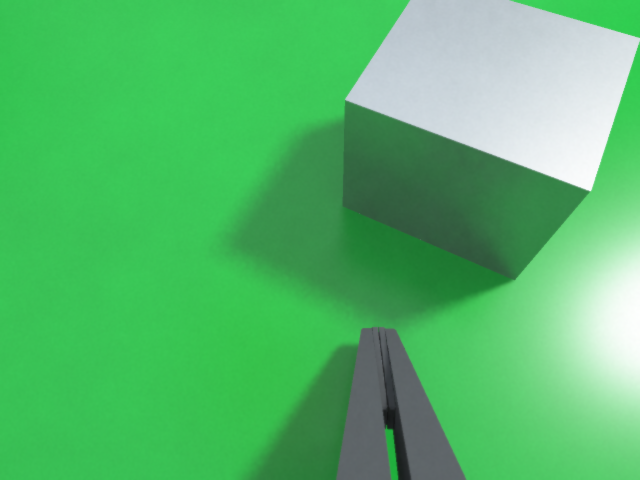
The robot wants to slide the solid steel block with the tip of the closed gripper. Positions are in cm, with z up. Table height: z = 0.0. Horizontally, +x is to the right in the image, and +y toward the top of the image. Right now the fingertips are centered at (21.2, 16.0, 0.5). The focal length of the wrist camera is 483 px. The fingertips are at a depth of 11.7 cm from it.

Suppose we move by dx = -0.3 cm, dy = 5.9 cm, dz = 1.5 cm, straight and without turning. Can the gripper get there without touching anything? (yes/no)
no

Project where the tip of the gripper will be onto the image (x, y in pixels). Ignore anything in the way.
(358, 109)

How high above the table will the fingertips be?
1.9 cm

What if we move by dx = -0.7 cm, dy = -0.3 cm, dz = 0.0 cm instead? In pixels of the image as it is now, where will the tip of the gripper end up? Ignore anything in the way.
(349, 346)
